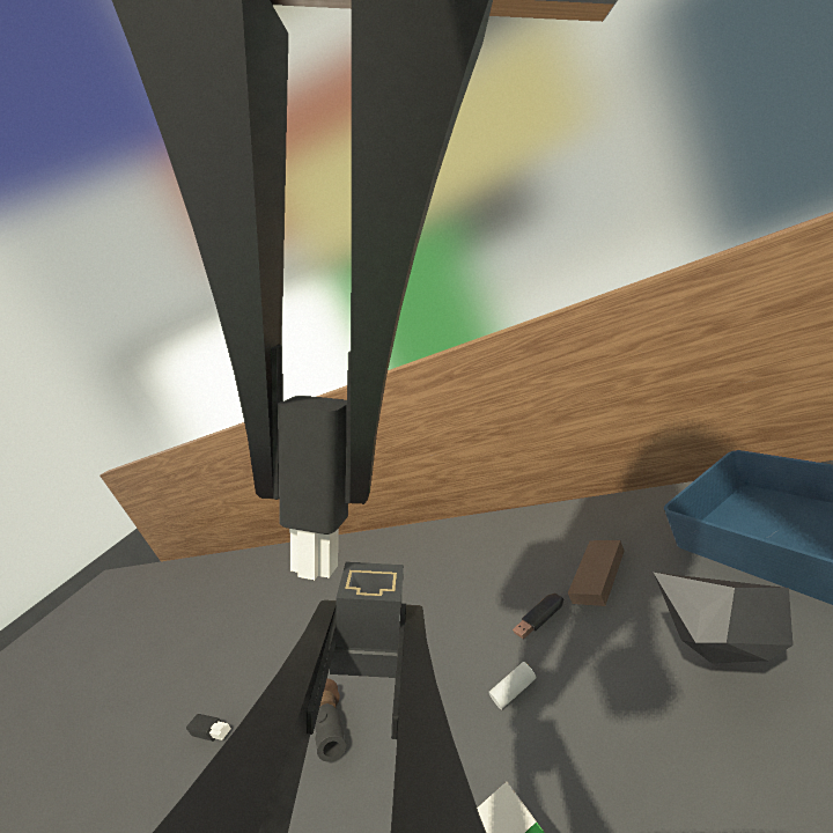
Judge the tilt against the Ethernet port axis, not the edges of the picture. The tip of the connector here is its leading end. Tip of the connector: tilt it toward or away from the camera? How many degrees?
Away, 3°
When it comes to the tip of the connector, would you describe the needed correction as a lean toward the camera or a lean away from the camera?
Away
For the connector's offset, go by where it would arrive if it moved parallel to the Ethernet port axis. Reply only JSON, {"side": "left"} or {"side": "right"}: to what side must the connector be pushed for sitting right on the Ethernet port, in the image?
{"side": "right"}
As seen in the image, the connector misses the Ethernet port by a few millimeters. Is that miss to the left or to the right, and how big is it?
To the left, 16 mm
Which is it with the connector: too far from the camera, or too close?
Too far from the camera, 6 mm.
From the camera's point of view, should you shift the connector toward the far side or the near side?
The near side
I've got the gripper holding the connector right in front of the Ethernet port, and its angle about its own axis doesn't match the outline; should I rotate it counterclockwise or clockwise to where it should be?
Rotate it 12° counterclockwise.
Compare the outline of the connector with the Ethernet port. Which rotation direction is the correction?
Counterclockwise
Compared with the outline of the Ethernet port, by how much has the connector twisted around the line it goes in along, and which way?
Clockwise, 12°.
